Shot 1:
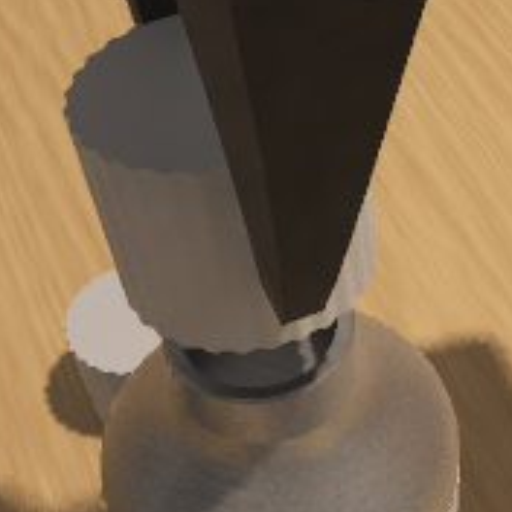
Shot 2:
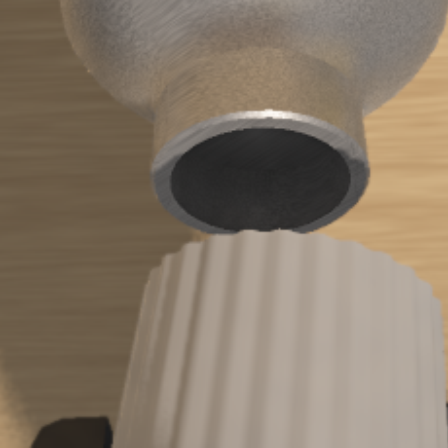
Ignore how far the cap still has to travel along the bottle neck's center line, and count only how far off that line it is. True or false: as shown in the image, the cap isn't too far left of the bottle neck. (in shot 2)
True
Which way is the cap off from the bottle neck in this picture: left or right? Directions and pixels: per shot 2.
right
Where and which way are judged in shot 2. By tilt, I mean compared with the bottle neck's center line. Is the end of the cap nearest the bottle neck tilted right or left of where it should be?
right
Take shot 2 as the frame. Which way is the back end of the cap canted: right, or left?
It's canted left.
